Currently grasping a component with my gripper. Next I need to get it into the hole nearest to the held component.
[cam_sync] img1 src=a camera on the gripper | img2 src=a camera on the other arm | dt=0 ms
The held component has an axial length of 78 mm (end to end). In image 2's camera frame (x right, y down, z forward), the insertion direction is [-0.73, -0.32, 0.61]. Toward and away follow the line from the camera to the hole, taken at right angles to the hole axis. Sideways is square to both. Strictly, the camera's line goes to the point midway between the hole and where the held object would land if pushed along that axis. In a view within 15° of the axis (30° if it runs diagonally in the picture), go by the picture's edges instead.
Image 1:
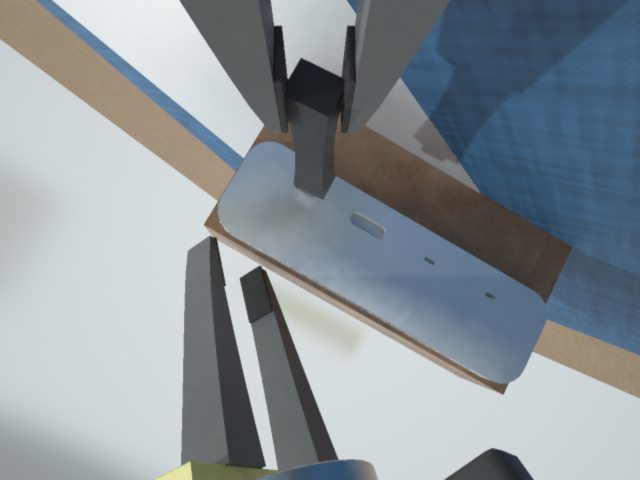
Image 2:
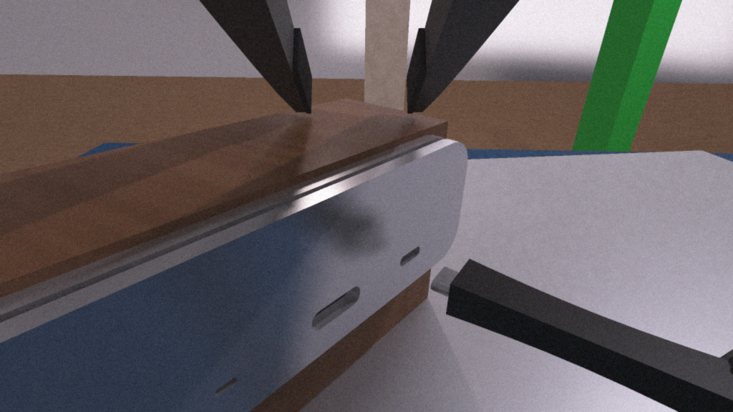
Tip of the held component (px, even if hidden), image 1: (314, 185)
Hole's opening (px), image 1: (305, 189)
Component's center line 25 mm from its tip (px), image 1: (314, 164)
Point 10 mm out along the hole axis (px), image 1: (308, 184)
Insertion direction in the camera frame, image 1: [-0.11, 0.11, 0.99]
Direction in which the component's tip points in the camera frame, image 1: [0.00, 0.18, 0.98]
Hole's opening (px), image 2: (410, 256)
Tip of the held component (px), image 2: (438, 277)
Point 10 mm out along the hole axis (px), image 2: (438, 270)
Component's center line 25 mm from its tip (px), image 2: (531, 316)
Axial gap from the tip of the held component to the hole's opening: 11.4 mm
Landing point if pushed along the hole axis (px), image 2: (405, 260)
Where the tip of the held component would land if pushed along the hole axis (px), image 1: (311, 191)
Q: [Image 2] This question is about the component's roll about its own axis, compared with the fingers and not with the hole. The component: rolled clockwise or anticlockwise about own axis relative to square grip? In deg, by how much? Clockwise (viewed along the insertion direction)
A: Clockwise, 28.0°
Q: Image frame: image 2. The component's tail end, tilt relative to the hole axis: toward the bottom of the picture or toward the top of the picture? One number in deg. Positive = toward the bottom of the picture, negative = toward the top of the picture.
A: -4.9
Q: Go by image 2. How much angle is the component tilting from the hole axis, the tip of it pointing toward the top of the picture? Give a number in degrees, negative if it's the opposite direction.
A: -4.9
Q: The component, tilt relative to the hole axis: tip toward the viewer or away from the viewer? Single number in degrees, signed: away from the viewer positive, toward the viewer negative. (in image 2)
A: -5.9
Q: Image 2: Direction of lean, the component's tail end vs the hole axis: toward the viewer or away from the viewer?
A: Away
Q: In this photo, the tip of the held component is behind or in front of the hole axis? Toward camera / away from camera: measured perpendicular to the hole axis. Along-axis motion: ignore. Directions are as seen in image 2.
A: In front
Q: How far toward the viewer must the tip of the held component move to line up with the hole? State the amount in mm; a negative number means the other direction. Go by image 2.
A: -1.6
